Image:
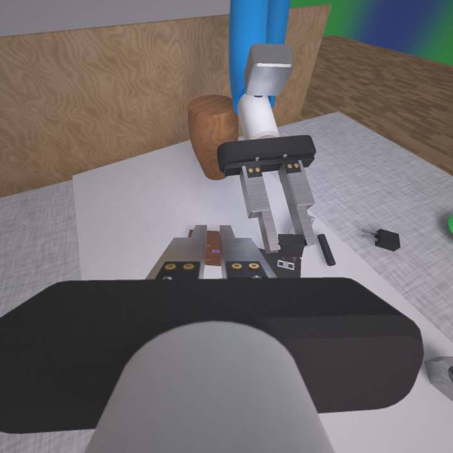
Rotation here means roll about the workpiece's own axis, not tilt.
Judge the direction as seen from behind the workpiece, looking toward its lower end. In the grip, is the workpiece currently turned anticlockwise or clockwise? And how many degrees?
clockwise, 19.8 deg
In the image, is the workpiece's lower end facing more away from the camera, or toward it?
away
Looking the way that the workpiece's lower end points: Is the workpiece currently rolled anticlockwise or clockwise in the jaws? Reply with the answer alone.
clockwise
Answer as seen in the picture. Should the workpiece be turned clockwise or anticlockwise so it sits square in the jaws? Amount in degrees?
anticlockwise, 19.8 deg
